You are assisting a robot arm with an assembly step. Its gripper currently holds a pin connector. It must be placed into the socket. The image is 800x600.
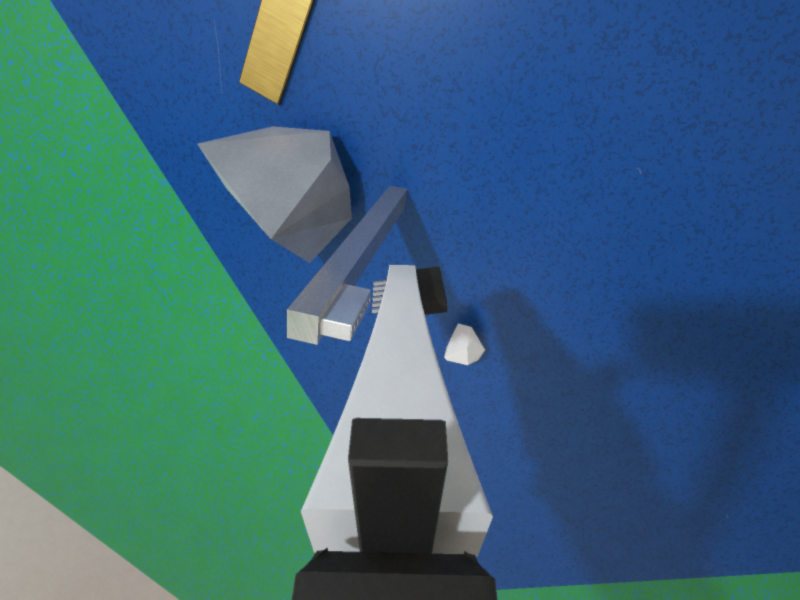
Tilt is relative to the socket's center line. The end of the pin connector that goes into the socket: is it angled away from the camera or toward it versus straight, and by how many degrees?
Toward the camera, 3.6°
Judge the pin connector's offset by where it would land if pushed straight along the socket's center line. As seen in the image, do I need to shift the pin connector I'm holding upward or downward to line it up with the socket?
downward
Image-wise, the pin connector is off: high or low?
High
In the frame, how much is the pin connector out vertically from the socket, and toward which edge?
6.1 mm, toward the top edge
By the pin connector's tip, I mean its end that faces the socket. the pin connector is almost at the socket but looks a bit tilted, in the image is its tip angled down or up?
its tip is angled down.
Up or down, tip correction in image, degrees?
Up 19.1°
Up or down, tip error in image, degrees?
Down 19.1°
